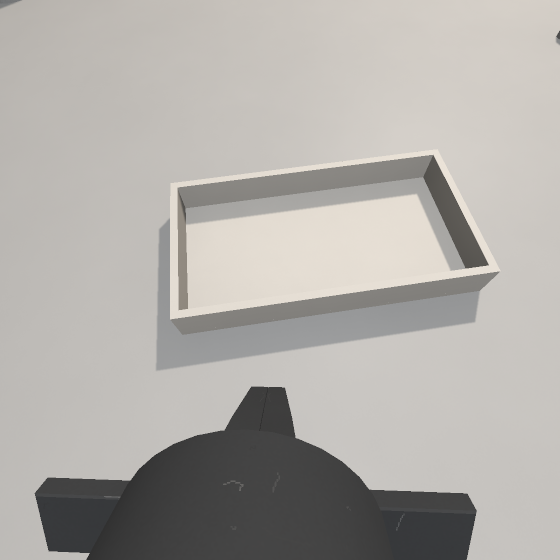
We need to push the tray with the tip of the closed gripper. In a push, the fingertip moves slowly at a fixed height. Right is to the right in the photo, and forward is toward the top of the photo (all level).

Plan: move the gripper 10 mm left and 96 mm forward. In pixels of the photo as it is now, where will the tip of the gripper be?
[253, 217]

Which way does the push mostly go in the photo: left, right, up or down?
up

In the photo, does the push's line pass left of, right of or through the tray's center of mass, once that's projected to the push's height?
Left of it

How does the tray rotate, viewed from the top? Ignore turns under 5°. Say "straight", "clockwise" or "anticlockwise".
clockwise

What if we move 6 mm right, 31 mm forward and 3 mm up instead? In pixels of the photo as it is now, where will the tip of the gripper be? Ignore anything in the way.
[282, 323]

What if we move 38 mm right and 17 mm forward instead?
[353, 353]
